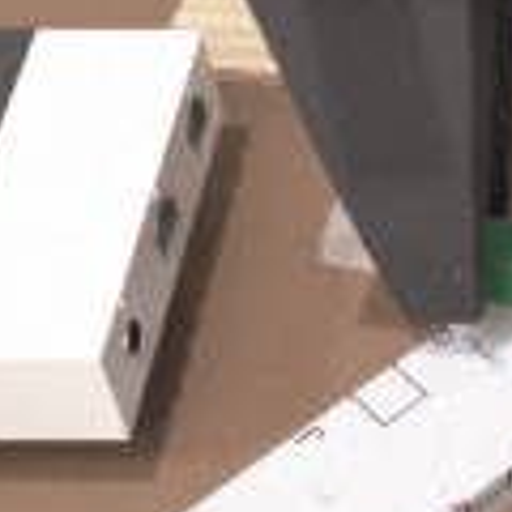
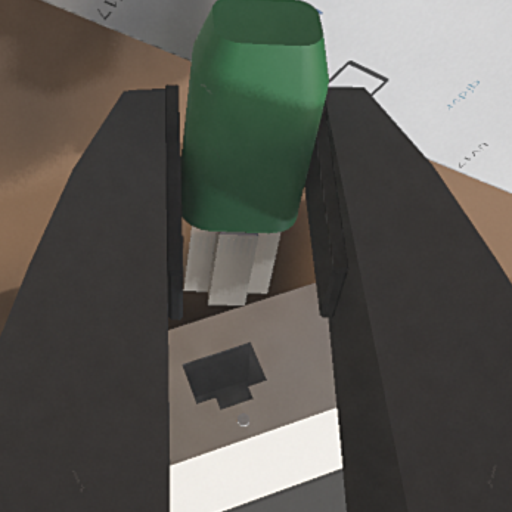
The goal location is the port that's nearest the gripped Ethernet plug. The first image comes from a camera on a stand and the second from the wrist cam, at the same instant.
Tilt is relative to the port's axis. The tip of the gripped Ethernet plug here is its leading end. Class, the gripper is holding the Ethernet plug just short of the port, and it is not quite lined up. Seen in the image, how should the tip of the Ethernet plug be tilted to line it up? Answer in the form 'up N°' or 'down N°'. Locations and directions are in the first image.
down 10°
